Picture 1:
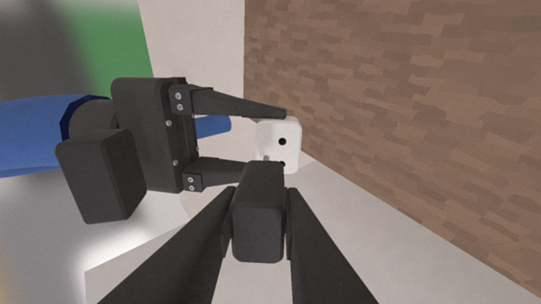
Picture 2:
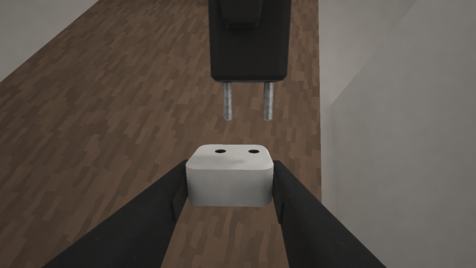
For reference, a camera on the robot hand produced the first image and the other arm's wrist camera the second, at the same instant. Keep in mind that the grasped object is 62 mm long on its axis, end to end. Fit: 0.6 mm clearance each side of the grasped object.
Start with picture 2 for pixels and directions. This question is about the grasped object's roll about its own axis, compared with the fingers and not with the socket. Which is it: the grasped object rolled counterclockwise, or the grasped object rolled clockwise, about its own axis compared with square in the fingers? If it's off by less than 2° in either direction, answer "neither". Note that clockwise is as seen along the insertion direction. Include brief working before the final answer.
Across its leading end, its midline runs from x=223, y=119 to x=271, y=119
Square in the fingers, that would run from x=223, y=119 to x=271, y=119
So it's rolled about 0°
Answer: neither
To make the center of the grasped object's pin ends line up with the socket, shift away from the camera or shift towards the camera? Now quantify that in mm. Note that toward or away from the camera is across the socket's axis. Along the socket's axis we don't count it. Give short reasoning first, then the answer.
Picture 2: leading end at x=247, y=119, socket at x=237, y=151
Picture 1: leading end at x=266, y=170, socket at x=281, y=153
Let g be the gap along the axis, d the offset away from picture 2's camera, and s the offset to the right in picture 2
s ≈ 5.5 mm
In picture 2 it looks 15.0 mm out along the axis: 0.94 g + 0.33 d - 0.01 s = 15.0
In picture 1 it looks -11.1 mm across the axis (right is positive): 1.0 d - 0.06 s = -11.1
Solving: g = 19.8 mm, d = -10.8 mm
Answer: 10.8 mm away
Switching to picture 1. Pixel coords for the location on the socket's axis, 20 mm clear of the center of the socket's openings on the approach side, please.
x=282, y=163
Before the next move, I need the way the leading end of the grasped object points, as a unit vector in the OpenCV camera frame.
[0.04, -0.36, 0.93]
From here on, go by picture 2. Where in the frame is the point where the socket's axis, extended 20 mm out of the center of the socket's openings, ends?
x=236, y=116
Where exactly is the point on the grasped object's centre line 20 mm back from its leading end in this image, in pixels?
x=248, y=76
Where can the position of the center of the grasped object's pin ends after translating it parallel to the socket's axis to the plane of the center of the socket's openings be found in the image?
x=247, y=158
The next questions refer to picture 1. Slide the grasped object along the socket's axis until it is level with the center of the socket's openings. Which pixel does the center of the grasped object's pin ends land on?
x=268, y=159
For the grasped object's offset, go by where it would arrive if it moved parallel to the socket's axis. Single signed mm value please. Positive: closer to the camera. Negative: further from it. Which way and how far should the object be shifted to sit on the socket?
5.8
